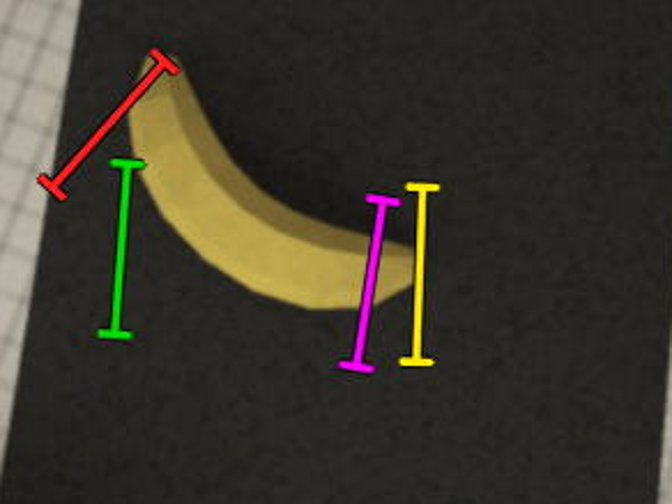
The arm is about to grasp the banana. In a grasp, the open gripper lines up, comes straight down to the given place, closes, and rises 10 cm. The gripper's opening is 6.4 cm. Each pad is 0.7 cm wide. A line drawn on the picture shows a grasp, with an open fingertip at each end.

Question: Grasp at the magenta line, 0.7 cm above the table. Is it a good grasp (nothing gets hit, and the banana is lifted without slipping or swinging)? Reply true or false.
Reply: true
